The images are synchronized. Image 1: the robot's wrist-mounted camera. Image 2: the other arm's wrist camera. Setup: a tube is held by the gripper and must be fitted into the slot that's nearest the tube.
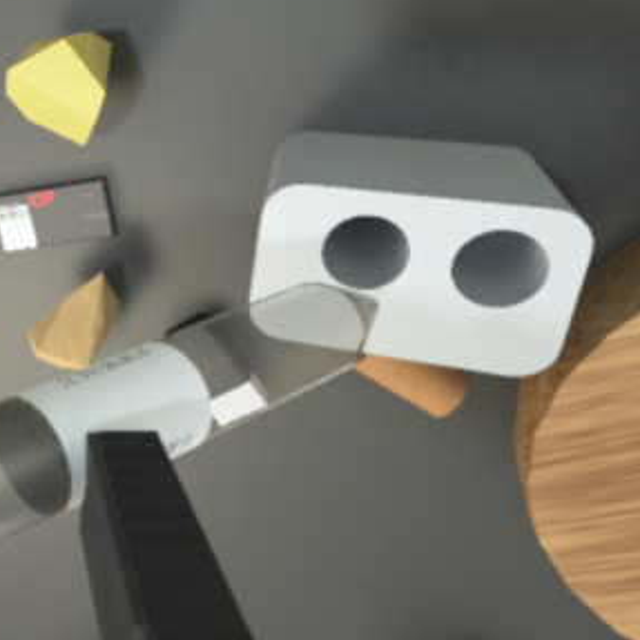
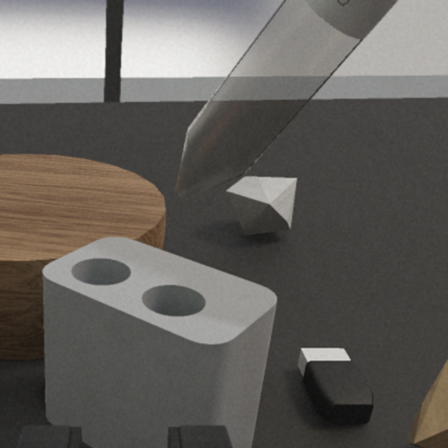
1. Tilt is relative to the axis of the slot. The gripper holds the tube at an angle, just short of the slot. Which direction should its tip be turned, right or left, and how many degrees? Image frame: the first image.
Left, 32 degrees

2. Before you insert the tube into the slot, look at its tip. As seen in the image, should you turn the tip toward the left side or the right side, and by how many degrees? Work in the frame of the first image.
The left side, 32 degrees

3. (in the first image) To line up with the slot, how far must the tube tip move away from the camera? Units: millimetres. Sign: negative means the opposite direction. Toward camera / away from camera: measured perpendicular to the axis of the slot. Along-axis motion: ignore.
1.0

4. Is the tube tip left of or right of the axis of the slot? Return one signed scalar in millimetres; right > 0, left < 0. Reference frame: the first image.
-0.3
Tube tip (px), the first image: (368,306)
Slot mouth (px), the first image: (364,252)
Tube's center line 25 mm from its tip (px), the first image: (287,342)
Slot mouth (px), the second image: (173,300)
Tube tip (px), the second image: (183,192)
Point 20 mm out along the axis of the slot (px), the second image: (179,234)
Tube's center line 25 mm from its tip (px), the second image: (241,121)
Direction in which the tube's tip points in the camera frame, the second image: [-0.47, 0.55, 0.69]
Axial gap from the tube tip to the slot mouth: 32.2 mm
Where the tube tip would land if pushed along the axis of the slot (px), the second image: (173,302)
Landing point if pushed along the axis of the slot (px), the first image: (363,248)

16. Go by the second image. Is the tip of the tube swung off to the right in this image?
No.
